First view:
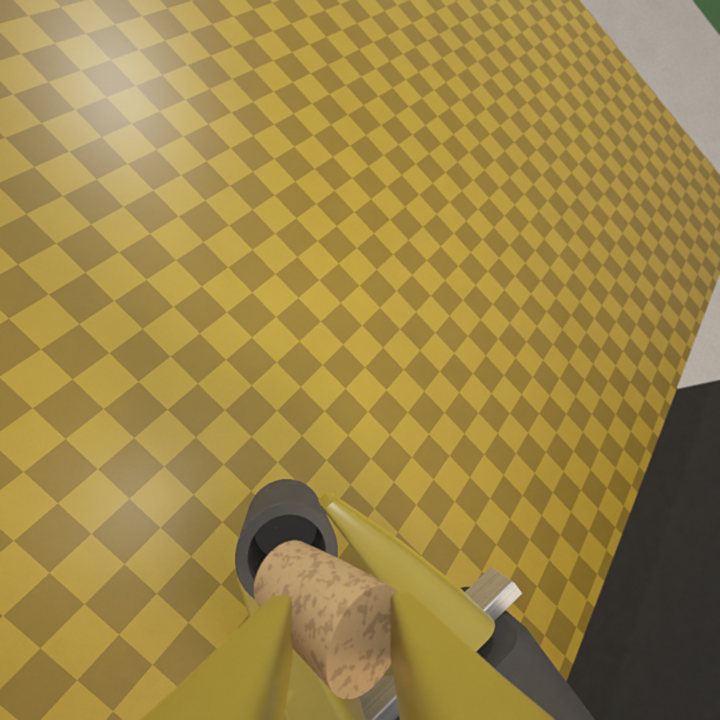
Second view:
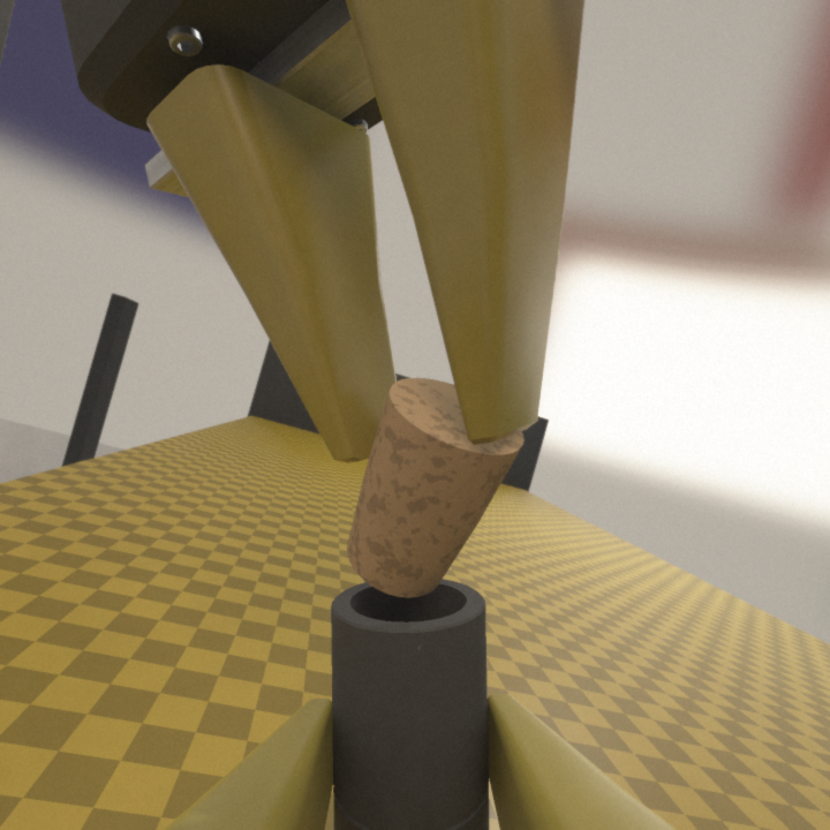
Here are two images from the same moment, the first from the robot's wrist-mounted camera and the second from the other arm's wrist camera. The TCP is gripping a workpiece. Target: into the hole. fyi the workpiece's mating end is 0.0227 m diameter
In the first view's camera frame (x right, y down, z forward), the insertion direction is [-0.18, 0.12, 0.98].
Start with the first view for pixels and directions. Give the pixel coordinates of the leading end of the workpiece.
(285, 576)
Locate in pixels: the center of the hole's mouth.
(287, 554)
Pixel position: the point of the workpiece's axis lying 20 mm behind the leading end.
(330, 610)
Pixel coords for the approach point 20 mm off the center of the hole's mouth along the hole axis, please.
(289, 578)
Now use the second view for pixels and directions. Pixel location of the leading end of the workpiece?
(395, 557)
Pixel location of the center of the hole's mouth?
(408, 599)
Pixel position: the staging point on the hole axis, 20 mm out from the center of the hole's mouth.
(406, 499)
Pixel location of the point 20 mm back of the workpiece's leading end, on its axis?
(429, 477)
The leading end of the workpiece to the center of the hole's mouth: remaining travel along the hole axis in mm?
9 mm
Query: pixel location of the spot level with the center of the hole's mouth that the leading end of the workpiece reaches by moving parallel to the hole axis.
(396, 603)
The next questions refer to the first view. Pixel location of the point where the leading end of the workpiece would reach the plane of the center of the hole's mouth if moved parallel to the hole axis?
(285, 565)
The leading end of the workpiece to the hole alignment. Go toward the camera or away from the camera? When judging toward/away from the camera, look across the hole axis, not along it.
toward
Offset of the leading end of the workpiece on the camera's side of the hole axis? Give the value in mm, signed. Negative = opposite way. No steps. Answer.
-3
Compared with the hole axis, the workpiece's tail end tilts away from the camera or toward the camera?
away
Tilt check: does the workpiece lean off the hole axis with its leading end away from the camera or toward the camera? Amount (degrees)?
13° toward
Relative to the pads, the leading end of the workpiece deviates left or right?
left
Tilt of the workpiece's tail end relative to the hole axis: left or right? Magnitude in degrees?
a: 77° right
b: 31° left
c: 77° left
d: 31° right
d
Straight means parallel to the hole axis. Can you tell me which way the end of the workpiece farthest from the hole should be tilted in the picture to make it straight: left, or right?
Left
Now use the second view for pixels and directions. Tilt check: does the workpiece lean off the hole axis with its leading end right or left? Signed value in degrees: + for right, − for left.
-19
